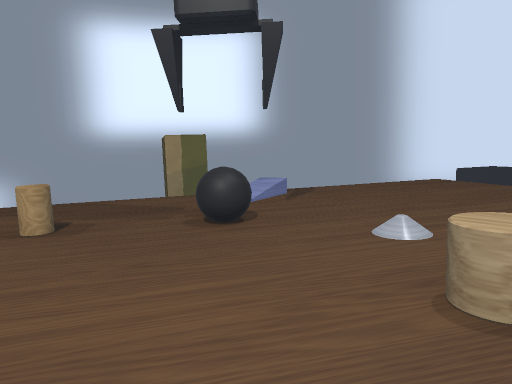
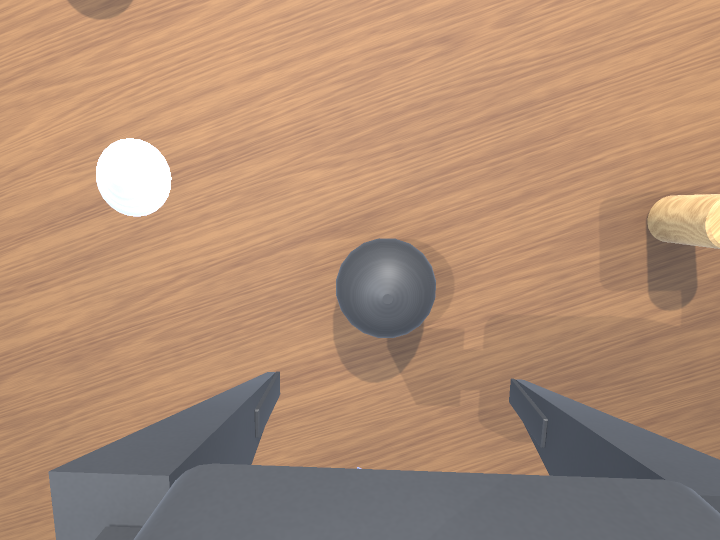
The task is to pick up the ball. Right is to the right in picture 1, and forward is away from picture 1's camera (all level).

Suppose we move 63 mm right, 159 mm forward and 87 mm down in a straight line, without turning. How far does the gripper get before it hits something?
All the way
